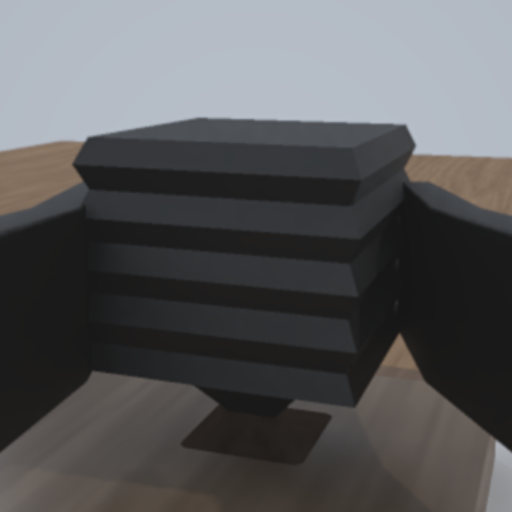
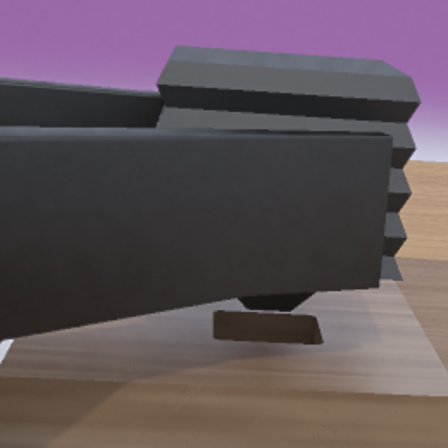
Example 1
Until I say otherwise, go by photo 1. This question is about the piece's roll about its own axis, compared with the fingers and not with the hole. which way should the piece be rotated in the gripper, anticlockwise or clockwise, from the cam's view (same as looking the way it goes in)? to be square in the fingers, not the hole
anticlockwise

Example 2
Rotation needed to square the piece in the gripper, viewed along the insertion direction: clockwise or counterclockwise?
Counterclockwise
